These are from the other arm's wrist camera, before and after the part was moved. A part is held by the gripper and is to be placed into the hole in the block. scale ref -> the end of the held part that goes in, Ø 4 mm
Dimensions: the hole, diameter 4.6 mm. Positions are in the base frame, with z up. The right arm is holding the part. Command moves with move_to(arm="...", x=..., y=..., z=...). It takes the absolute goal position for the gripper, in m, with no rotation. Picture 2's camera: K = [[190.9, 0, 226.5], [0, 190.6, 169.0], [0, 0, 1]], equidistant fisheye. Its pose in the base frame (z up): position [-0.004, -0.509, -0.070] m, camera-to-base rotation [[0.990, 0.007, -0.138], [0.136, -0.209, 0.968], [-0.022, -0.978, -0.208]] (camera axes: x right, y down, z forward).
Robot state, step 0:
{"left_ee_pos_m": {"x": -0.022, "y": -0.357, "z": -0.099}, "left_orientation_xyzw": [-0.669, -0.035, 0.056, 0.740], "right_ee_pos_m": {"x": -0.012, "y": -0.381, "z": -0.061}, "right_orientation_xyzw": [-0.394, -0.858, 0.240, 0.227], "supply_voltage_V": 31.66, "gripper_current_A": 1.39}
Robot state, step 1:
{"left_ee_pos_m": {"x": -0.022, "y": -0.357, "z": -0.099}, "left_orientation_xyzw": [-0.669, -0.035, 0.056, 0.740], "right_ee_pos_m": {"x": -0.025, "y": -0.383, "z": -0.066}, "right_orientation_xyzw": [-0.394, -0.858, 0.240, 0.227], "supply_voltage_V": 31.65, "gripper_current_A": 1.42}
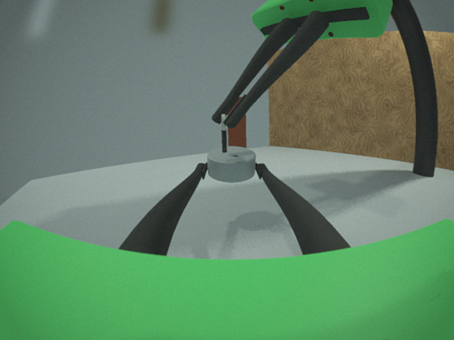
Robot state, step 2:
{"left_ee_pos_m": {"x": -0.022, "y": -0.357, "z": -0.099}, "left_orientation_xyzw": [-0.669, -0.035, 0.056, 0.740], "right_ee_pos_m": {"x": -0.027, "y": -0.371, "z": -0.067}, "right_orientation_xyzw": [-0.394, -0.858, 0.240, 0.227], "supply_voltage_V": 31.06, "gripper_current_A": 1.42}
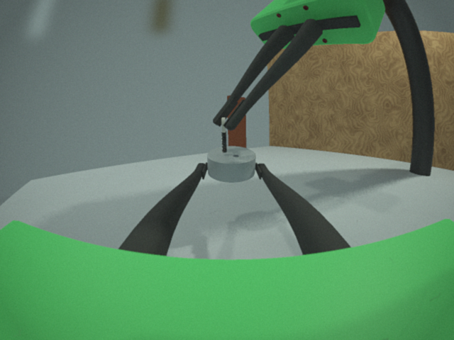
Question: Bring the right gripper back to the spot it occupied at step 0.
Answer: move_to(arm="right", x=-0.012, y=-0.381, z=-0.061)
